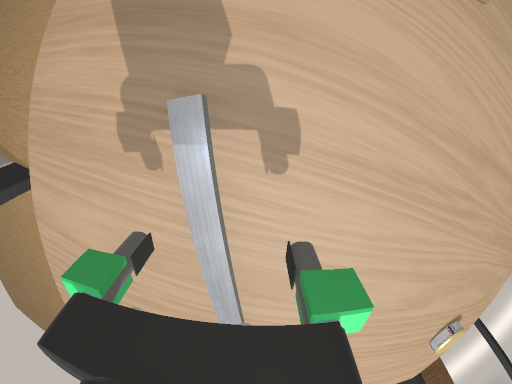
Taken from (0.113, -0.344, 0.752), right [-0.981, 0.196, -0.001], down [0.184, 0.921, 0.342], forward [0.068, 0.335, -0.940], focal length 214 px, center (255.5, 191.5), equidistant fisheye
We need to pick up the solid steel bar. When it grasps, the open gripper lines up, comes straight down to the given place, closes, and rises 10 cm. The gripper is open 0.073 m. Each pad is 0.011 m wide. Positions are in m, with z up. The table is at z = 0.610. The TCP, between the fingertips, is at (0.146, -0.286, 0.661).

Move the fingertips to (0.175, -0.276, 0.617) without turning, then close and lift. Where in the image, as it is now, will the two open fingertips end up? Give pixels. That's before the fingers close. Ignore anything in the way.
(150, 225) and (241, 232)

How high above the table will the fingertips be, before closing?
0.007 m

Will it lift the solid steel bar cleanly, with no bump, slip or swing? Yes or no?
No

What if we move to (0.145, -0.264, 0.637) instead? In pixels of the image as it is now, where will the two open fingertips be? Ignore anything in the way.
(181, 249) and (287, 254)

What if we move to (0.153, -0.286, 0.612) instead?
(171, 207) and (267, 211)

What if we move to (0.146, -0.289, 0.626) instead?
(172, 210) and (279, 215)

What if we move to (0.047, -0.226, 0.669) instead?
(340, 301) and (423, 286)
